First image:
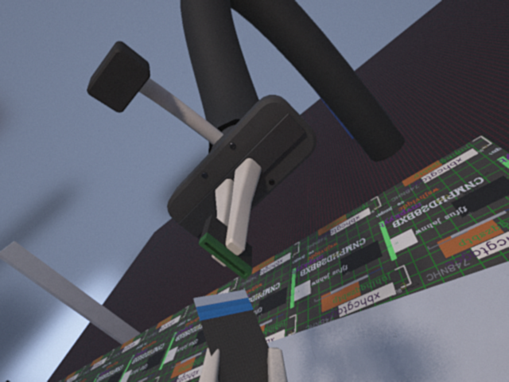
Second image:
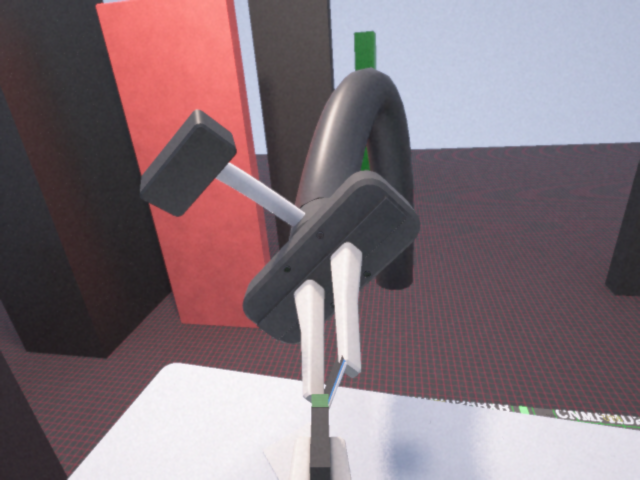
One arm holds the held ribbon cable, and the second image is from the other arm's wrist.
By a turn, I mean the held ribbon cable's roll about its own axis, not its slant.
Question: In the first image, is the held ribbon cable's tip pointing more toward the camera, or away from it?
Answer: away
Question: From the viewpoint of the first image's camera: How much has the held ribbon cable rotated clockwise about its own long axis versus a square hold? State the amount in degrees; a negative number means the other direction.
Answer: 24.7
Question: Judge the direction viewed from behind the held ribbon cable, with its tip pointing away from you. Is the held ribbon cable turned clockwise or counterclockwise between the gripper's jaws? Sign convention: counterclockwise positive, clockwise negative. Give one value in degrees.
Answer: -24.7
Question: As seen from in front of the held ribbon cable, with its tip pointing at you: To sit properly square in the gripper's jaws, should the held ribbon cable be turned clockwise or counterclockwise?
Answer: clockwise
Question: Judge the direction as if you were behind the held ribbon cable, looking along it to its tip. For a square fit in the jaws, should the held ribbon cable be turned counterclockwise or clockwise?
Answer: counterclockwise
